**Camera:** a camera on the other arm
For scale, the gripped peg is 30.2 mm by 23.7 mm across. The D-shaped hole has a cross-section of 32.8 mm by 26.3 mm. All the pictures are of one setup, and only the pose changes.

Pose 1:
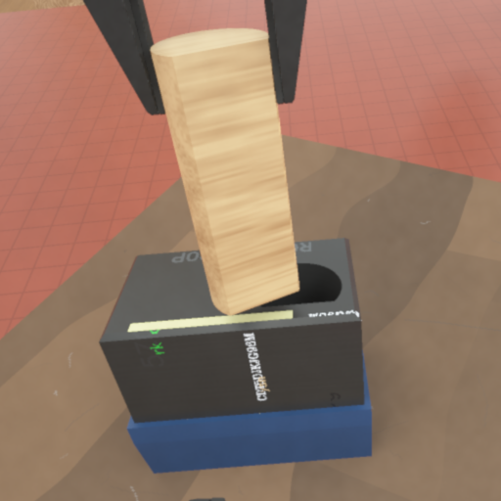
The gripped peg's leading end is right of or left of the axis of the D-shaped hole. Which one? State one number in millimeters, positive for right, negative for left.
-15

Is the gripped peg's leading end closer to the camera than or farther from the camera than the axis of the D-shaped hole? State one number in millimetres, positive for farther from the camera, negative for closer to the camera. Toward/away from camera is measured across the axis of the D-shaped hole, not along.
-10

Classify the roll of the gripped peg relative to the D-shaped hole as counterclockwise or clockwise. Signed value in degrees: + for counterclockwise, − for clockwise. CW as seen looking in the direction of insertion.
26

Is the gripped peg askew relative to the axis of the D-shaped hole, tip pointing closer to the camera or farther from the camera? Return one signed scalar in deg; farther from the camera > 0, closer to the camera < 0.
0

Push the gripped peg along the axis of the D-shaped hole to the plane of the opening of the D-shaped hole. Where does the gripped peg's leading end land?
[259, 310]

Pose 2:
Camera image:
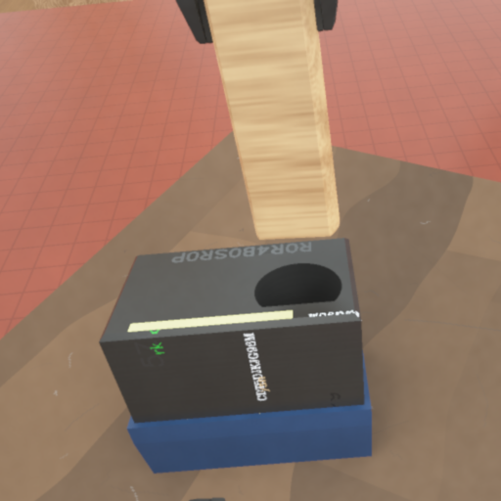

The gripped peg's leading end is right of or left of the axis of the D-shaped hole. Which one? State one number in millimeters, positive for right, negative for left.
3

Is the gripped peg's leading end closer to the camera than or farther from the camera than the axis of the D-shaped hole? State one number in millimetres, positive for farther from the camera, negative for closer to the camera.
7

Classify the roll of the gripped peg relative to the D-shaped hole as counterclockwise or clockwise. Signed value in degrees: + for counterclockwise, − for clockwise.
-8

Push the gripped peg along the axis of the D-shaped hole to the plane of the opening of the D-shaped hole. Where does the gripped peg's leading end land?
[303, 276]

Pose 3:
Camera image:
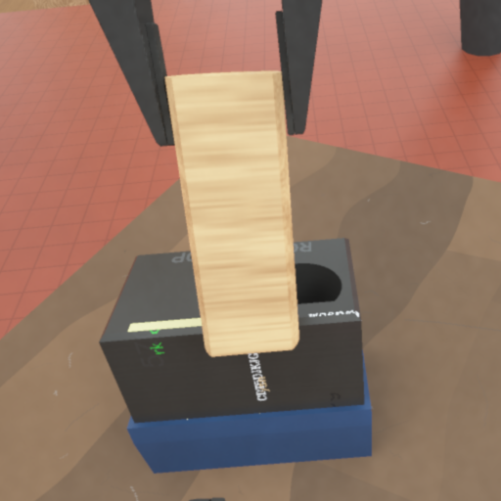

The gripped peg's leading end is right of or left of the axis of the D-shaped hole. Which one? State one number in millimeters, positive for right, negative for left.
-18

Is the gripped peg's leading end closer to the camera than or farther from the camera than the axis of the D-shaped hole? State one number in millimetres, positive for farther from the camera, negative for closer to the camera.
-29

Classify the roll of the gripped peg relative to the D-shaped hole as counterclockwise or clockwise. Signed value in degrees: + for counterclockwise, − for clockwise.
5

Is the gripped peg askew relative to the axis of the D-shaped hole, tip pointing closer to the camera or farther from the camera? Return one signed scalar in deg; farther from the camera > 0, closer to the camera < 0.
-12

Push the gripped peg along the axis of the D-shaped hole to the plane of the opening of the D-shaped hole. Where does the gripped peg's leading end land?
[254, 347]
